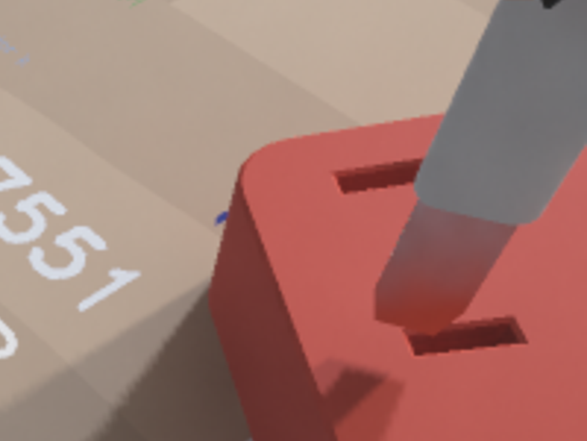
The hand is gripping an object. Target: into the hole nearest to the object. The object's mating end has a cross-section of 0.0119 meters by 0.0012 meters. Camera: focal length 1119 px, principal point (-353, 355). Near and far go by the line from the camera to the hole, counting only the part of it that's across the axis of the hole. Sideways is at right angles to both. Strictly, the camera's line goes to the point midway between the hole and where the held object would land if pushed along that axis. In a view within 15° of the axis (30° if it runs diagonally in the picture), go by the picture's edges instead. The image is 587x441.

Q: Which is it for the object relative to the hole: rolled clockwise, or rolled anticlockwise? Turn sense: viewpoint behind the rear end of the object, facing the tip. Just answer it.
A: clockwise
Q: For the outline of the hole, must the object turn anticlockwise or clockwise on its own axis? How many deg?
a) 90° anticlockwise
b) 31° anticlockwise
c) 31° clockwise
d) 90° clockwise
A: b
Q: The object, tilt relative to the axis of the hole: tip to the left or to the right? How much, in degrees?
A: 1° left
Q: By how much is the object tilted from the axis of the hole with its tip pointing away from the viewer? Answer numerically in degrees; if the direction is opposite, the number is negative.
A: 1
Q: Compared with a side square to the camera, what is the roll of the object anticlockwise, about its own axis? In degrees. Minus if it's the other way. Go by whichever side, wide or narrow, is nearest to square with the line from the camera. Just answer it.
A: 8
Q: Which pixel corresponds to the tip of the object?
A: (403, 326)
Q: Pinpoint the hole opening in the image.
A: (463, 336)
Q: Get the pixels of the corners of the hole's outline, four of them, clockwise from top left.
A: (407, 333), (510, 320), (521, 340), (416, 353)
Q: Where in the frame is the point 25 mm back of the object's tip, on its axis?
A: (457, 229)
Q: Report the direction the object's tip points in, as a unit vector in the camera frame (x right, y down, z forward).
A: [0.26, 0.52, 0.82]
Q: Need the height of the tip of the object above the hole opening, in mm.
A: 4
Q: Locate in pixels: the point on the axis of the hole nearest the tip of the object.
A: (471, 323)
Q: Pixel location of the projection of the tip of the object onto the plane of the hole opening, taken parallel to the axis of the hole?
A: (397, 339)
